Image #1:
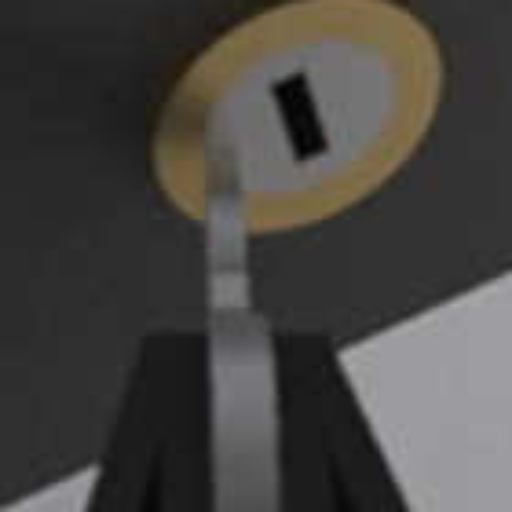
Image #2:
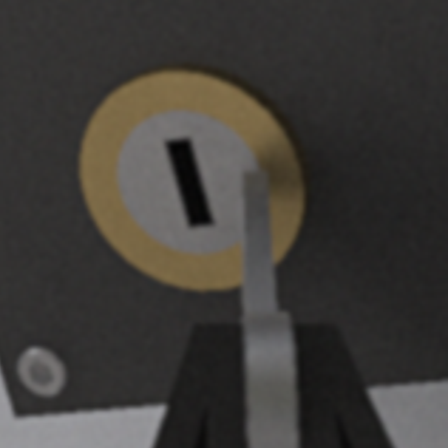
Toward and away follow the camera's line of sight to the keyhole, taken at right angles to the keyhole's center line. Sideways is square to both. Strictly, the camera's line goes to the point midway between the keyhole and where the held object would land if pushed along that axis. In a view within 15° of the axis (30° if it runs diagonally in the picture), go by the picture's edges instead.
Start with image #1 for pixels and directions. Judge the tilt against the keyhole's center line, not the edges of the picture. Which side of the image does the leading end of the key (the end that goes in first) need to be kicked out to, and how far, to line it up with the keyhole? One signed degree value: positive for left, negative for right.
13°
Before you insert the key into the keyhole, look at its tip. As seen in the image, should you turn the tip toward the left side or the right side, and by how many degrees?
The left side, 13 degrees
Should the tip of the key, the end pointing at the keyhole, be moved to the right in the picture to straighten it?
No
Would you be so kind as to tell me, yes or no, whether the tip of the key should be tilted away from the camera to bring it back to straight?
No
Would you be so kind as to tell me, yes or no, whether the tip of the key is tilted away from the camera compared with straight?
Yes
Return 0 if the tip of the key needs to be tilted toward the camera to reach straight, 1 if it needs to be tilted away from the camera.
0
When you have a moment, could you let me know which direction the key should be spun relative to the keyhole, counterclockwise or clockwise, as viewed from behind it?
Counterclockwise
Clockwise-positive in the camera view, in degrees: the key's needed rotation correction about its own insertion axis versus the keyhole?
-17°
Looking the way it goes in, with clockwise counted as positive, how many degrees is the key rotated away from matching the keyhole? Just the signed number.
+17
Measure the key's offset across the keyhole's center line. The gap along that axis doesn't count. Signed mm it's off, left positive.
6.5 mm
